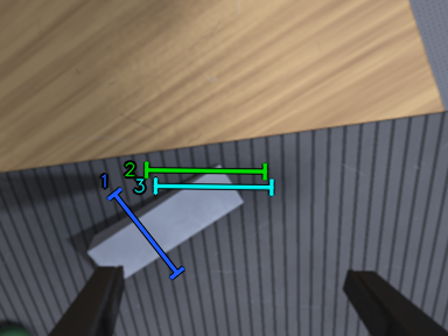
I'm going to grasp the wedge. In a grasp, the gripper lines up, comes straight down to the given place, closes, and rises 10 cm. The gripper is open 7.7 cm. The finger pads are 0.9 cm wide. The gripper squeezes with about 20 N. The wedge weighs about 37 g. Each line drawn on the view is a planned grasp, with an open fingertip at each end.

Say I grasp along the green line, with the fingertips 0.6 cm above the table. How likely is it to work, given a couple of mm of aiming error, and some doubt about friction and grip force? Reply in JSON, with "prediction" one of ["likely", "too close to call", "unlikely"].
{"prediction": "unlikely"}
